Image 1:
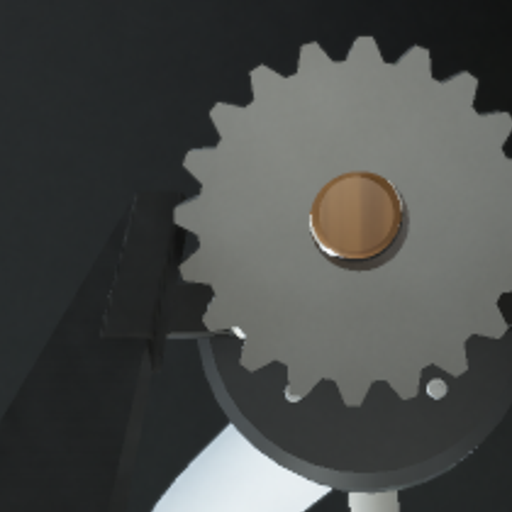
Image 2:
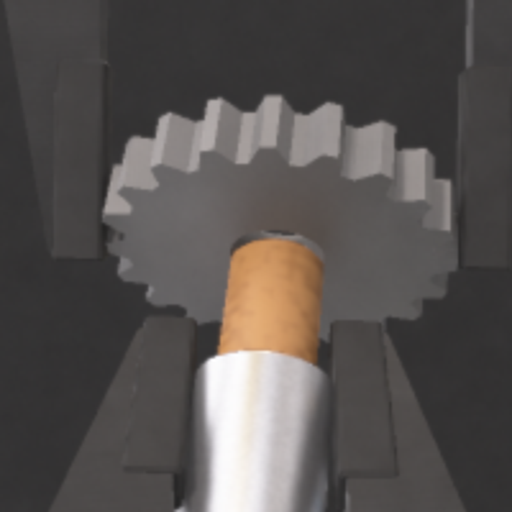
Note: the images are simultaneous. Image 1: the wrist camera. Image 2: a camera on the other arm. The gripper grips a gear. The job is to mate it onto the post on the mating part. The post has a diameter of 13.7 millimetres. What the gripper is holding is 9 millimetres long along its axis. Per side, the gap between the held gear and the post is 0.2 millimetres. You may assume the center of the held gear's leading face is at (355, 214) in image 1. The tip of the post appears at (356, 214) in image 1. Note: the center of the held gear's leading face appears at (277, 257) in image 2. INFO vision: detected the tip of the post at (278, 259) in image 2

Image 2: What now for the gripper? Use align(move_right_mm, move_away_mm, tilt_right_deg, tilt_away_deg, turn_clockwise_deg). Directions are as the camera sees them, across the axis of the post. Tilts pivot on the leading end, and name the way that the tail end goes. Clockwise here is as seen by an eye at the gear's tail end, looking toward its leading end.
align(0.1, 0.0, 0, 0, 0)
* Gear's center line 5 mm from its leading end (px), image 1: (357, 218)
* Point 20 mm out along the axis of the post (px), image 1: (365, 231)
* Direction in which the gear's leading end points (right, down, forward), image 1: [-0.04, 0.00, 1.00]
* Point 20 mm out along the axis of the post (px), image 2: (290, 151)
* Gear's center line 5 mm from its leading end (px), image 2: (280, 229)
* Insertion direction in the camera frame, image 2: [-0.09, 0.82, -0.57]
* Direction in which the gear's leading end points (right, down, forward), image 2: [-0.09, 0.81, -0.57]
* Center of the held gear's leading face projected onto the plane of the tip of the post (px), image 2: (277, 259)
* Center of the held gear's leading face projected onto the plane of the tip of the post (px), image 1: (355, 214)
